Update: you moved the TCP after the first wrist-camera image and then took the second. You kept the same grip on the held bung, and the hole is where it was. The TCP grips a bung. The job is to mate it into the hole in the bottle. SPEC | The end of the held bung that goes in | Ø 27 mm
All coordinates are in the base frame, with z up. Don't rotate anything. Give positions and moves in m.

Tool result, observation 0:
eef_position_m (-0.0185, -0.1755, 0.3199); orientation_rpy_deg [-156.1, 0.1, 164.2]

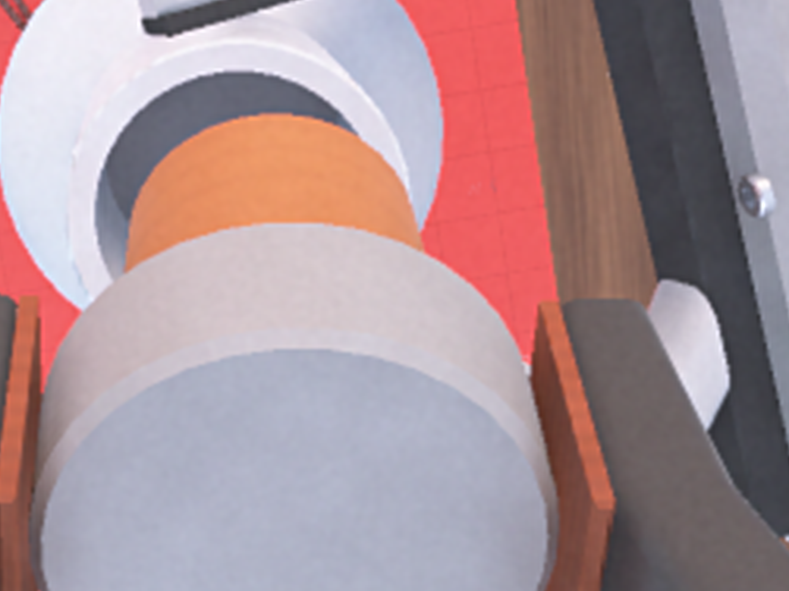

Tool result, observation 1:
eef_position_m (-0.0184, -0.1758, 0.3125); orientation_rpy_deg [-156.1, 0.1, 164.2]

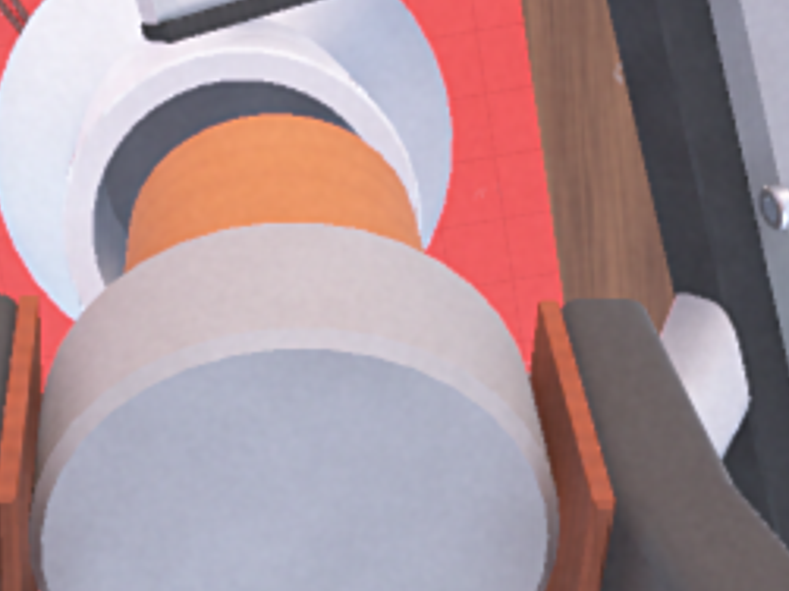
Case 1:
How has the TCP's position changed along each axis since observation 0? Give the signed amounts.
(0.0001, -0.0003, -0.0074)
